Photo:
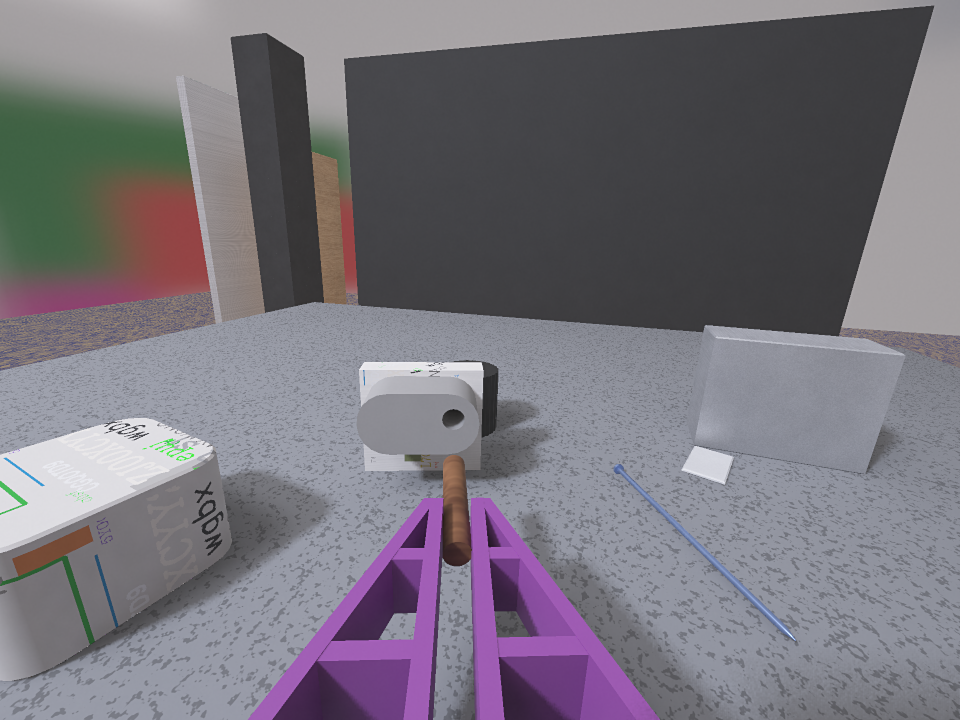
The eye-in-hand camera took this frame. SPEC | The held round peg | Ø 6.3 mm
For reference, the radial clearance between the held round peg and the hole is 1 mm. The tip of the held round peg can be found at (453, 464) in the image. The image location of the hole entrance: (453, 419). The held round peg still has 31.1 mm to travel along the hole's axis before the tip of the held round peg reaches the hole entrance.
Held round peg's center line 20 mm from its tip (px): (455, 508)
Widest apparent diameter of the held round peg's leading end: 22 px
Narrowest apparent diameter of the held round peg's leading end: 19 px
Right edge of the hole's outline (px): (464, 419)
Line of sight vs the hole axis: 25°
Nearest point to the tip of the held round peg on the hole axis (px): (453, 465)
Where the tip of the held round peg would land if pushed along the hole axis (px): (453, 418)
